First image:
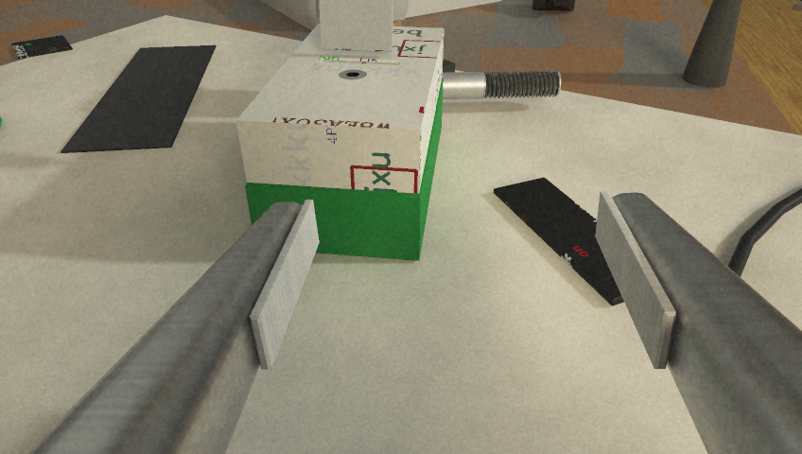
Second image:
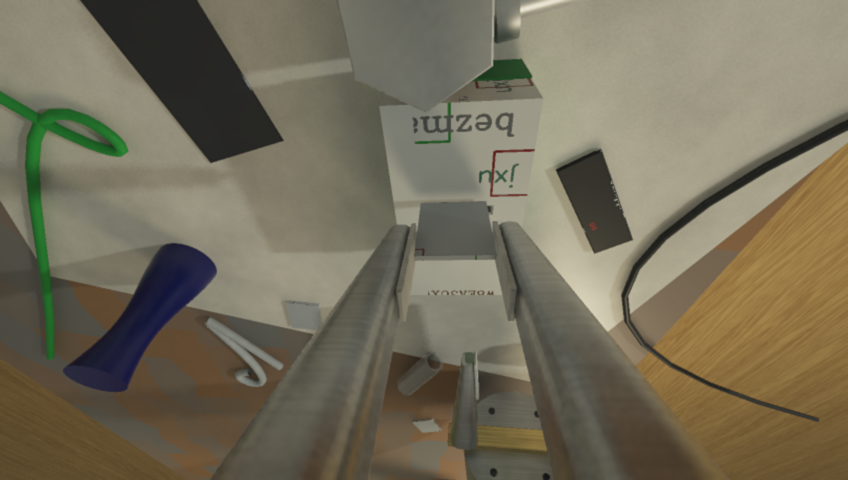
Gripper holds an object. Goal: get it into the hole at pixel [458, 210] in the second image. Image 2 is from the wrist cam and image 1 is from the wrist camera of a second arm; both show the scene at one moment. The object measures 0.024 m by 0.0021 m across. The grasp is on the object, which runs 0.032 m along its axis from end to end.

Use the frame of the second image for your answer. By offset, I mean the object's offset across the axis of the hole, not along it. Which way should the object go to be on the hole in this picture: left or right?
right

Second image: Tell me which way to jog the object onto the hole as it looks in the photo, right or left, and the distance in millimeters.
Right, 1.8 millimeters

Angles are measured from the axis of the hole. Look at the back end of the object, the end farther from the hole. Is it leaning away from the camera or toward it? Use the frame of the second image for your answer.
Toward it

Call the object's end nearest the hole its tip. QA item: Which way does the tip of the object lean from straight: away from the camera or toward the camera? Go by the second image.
The tip leans 6° away from the camera.

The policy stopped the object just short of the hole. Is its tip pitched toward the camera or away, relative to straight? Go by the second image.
Its tip is pitched away from the camera.

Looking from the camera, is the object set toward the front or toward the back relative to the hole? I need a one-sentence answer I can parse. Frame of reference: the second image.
It is set toward the front.

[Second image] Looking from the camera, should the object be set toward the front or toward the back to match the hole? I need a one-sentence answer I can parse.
It should be set toward the back.
